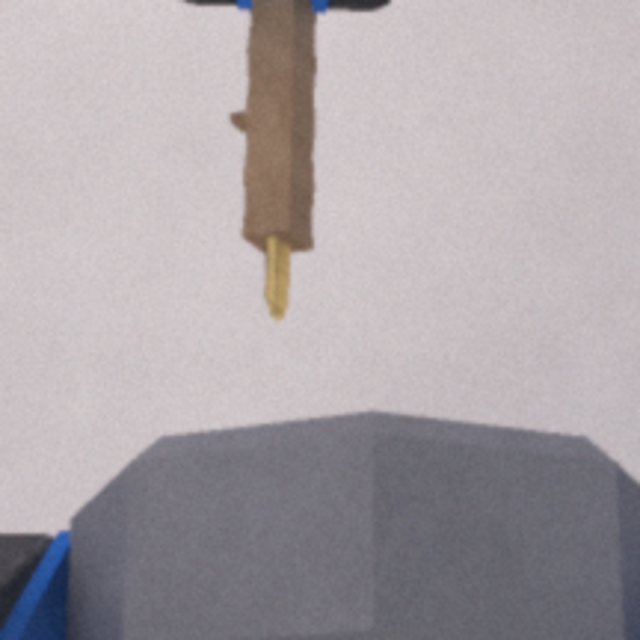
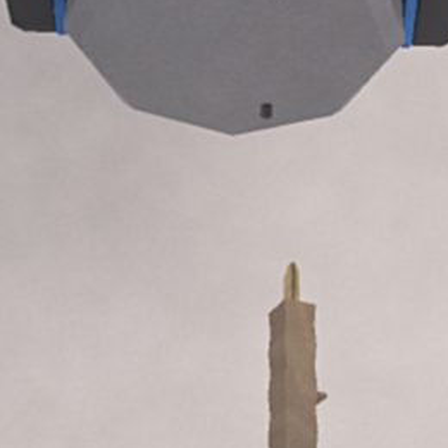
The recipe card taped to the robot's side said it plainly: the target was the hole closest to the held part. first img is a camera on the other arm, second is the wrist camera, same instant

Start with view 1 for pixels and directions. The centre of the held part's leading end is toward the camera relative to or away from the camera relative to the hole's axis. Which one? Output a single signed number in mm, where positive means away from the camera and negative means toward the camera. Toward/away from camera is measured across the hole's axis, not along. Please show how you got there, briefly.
View 1: tip at (276, 318), hole at (315, 531)
View 2: tip at (291, 264), hole at (266, 111)
Let g be the gap along the axis, d the offset away from view 1's camera, and s the offset to the right in view 1
s ≈ -4.1 mm
In view 1 it looks 21.0 mm out along the axis: 0.97 g - 0.23 d = 21.0
In view 2 it looks 23.5 mm out along the axis: 0.82 g + 0.57 d = 23.5
Solving: g = 23.4 mm, d = 7.5 mm
Final answer: 7.5
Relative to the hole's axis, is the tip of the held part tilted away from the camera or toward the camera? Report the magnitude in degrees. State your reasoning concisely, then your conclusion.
Tip at (276, 318)
30 mm back along its center line: (282, 46)
If it were straight, that would be at (281, 51)
The difference has a component of 5.2 px toward the camera
At about 4.62 px/mm, that's 5.2 / 4.62 = 1.1 mm
Its rear end leans asin(1.1 / 30) = 2° that way, so its tip points away from the camera
Final answer: Away, 2°
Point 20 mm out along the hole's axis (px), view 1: (318, 324)
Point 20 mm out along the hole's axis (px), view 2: (266, 221)
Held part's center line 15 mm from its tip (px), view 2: (292, 351)
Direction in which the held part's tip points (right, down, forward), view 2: [0.00, -0.92, 0.39]
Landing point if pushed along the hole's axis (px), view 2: (290, 138)
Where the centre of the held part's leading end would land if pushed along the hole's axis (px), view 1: (271, 549)
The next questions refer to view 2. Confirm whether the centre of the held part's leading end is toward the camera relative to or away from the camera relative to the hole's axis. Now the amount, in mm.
Away, 7.7 mm
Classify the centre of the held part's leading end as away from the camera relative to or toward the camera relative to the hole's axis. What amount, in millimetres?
Away, 7.7 mm
